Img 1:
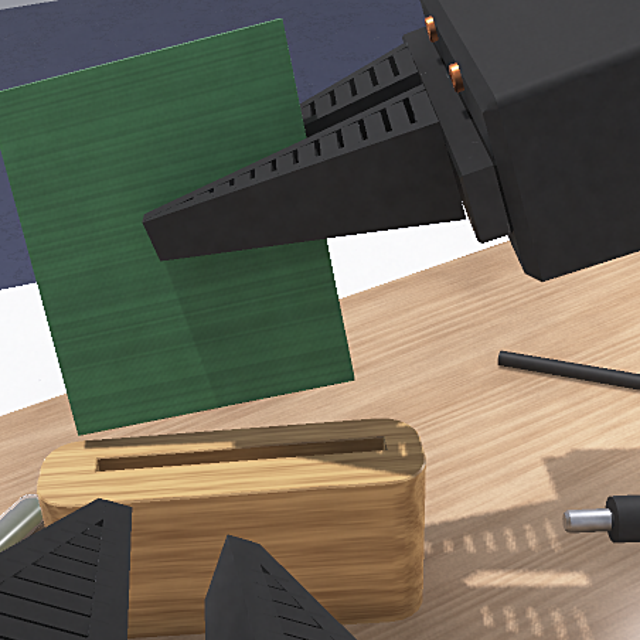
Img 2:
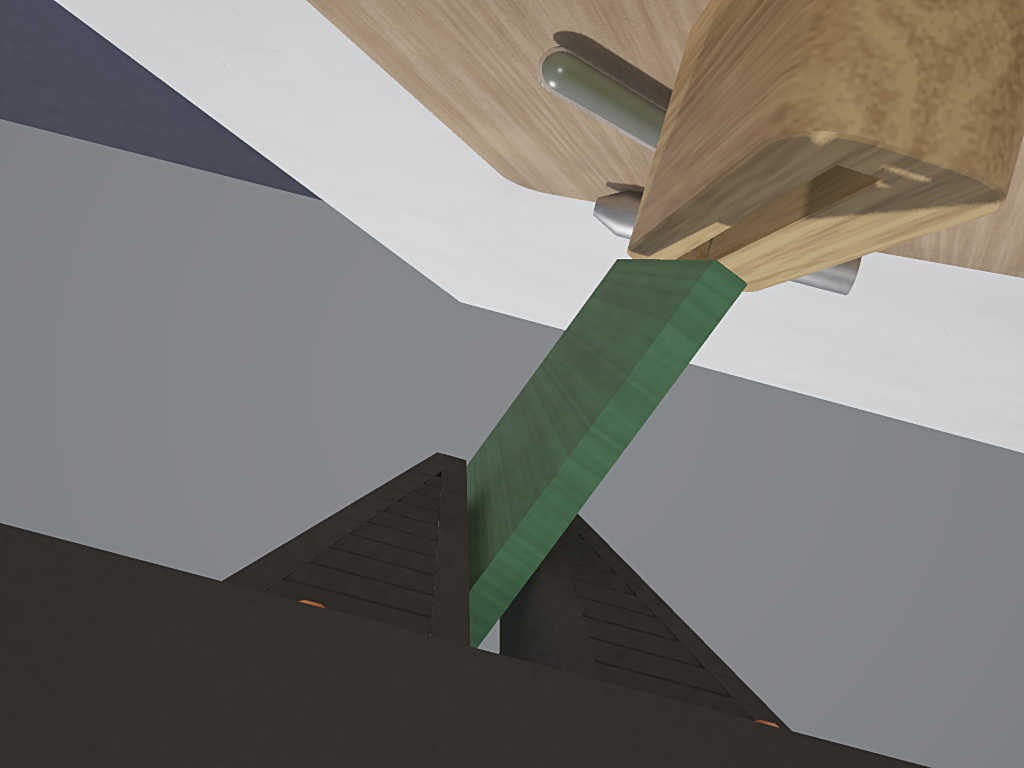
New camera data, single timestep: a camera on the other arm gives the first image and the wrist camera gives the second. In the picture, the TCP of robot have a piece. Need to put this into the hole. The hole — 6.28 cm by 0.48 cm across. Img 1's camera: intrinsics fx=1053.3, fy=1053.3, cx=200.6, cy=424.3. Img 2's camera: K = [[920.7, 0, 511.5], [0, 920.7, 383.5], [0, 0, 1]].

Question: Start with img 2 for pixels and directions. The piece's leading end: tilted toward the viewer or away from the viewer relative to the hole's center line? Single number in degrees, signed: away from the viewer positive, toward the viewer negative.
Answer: -4
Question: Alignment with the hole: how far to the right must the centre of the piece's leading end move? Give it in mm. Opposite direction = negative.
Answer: 10
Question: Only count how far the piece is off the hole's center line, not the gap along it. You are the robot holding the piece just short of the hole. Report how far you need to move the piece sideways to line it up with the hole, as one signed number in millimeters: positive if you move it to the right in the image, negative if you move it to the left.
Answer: +10 mm
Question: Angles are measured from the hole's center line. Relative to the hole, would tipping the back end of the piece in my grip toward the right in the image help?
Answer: Yes
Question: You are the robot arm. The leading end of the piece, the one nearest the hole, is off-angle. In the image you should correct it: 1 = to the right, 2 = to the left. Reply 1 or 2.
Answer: 2
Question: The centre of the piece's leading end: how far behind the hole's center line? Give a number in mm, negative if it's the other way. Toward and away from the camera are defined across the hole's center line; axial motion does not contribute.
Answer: 3
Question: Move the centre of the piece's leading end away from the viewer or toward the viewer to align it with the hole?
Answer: toward
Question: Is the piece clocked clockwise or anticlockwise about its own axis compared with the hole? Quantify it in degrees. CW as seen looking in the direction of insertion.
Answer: clockwise, 2°
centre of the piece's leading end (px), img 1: (214, 406)
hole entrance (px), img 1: (239, 453)
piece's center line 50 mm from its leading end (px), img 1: (161, 180)
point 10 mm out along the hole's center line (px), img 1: (235, 415)
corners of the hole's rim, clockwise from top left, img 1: (97, 458), (382, 436), (385, 449), (95, 471)
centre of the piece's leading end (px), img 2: (667, 267)
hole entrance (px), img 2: (752, 231)
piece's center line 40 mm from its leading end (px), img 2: (495, 502)
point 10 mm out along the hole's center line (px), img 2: (732, 303)
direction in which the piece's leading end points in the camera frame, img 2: [0.59, -0.81, -0.08]
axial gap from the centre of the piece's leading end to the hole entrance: 7 mm
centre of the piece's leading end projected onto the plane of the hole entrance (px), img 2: (681, 218)
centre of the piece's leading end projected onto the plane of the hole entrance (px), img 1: (217, 432)
